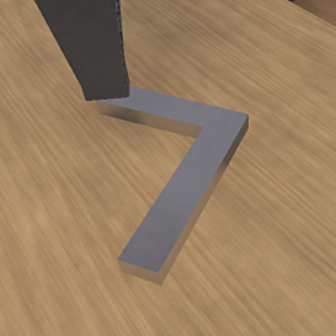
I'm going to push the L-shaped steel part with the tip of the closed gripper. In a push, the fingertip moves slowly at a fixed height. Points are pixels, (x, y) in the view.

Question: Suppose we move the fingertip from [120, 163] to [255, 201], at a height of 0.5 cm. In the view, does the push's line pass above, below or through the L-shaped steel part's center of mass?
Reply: Below it

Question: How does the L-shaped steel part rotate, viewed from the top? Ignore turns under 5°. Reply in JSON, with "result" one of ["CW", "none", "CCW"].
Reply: {"result": "CCW"}
